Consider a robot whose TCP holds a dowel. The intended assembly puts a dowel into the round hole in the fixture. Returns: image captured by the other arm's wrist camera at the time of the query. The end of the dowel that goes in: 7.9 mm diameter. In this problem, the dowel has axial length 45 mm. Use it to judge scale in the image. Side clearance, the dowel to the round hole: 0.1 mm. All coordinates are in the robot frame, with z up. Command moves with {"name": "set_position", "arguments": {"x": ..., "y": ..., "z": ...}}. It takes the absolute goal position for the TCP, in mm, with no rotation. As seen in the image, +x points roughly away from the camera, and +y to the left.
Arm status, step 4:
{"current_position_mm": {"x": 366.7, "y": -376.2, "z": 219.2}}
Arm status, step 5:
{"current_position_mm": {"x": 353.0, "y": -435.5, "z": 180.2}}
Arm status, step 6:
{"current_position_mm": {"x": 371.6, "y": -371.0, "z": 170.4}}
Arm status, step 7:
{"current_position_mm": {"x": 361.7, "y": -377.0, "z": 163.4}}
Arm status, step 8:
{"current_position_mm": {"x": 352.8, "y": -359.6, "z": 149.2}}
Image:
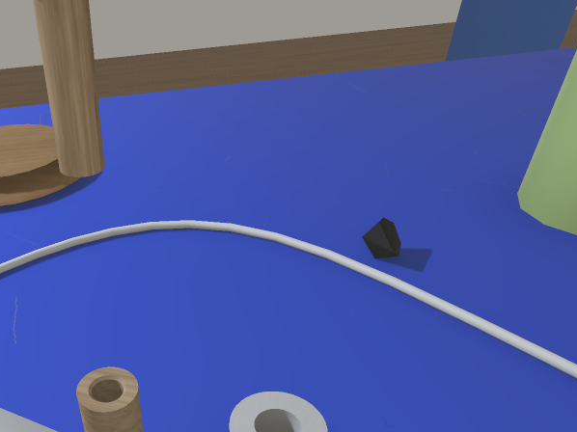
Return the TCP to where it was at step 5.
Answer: {"name": "set_position", "arguments": {"x": 353.0, "y": -435.5, "z": 180.2}}
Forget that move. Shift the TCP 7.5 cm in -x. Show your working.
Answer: Now at {"x": 352.8, "y": -359.6, "z": 149.2}
Move by {"x": -75.0, "y": 0.0, "z": 0.0}
x: 352.8 - 75.0 = 277.8
y: -359.6 + 0.0 = -359.6
z: 149.2 + 0.0 = 149.2
Final answer: {"name": "set_position", "arguments": {"x": 277.8, "y": -359.6, "z": 149.2}}
